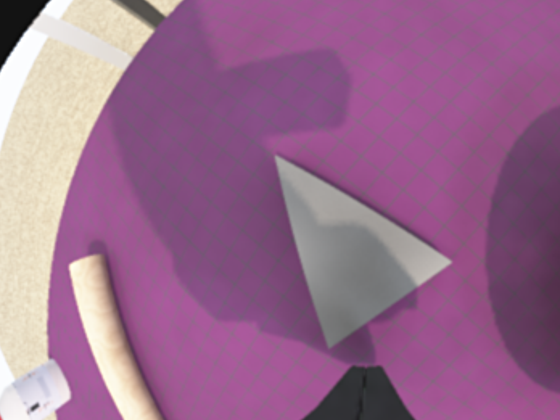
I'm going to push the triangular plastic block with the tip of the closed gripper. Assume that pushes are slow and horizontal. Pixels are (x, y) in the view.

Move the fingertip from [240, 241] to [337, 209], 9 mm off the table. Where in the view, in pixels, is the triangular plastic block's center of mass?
[351, 253]

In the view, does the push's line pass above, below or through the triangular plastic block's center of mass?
Above it

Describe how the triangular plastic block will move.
It slides, and turns clockwise by about 35° (seen from above).
